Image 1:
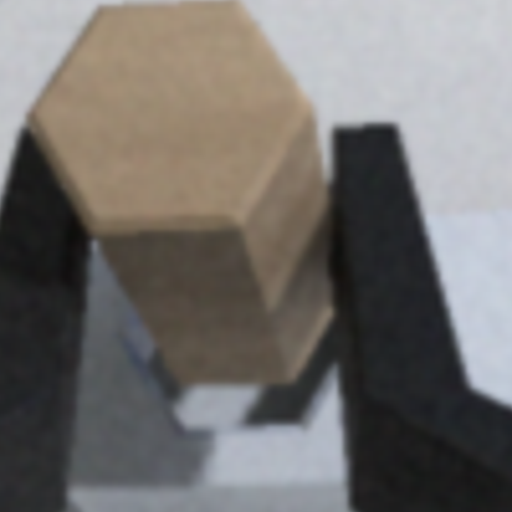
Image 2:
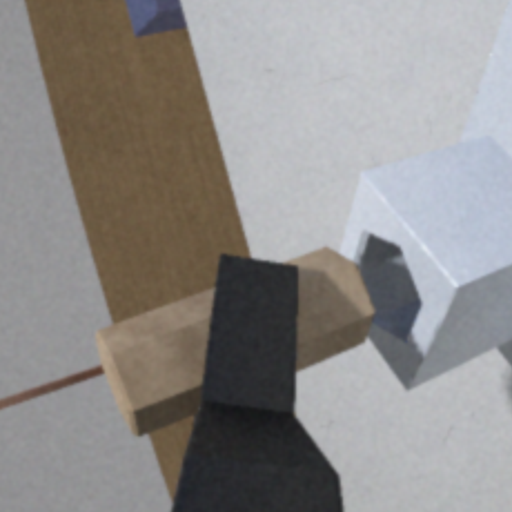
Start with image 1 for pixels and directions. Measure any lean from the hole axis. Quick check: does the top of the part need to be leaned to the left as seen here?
No.

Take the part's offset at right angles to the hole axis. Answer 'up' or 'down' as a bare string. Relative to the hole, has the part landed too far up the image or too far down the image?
up
